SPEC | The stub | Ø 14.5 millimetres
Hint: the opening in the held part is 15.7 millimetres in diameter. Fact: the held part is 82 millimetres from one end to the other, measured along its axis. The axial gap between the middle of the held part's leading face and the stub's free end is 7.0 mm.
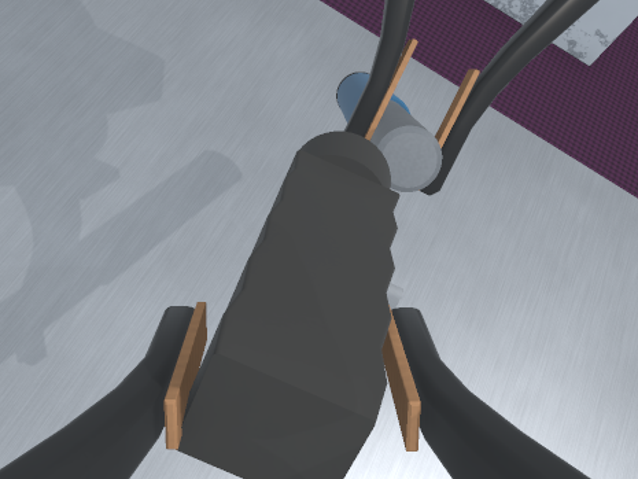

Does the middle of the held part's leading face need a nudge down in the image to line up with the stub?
no

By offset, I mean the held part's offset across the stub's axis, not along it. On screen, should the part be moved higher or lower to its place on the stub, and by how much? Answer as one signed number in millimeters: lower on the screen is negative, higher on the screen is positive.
+2.7 mm

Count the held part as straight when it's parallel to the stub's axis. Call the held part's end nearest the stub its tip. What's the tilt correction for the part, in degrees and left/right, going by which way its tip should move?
8° left

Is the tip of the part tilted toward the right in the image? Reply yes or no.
yes

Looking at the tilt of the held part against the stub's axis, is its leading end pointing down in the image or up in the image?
up

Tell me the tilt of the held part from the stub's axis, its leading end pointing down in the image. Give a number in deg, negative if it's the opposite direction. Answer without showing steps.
-8

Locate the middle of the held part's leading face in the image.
x=339, y=179

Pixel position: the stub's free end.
x=409, y=160

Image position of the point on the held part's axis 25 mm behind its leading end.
x=326, y=228

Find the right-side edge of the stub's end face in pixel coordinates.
x=437, y=160

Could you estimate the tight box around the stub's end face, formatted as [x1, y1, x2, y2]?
[381, 132, 437, 187]

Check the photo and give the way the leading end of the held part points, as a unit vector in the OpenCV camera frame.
[0.15, -0.41, 0.90]

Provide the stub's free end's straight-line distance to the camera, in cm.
17.0 cm

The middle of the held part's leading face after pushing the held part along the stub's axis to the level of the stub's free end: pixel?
x=338, y=172

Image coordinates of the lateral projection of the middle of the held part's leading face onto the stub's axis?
x=414, y=166
